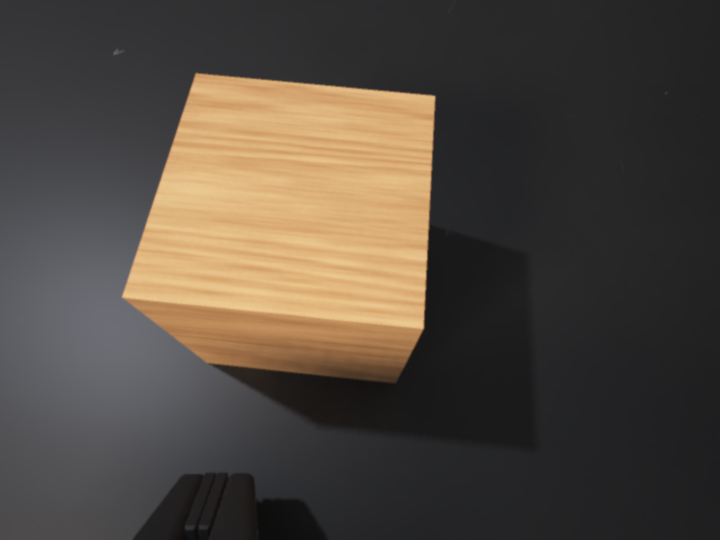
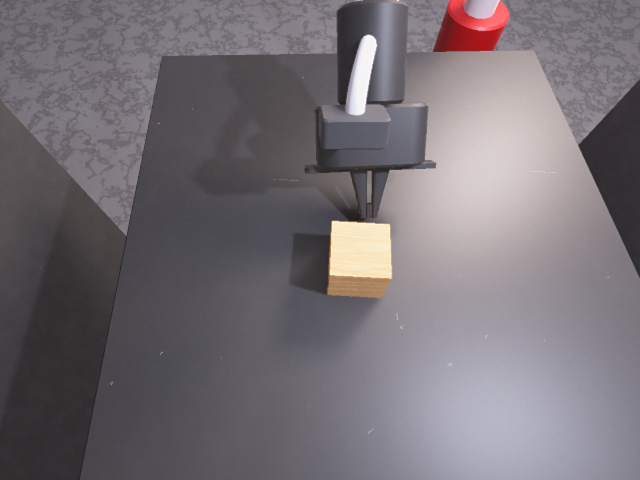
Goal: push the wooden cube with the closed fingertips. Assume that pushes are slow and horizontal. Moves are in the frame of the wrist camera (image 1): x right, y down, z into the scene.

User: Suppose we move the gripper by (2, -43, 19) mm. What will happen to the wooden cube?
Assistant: It slides, and turns clockwise by about 15° (seen from above).

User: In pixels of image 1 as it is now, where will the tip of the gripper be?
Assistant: (247, 288)

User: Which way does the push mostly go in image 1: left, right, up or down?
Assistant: up

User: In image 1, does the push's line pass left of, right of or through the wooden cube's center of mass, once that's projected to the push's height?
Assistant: Left of it
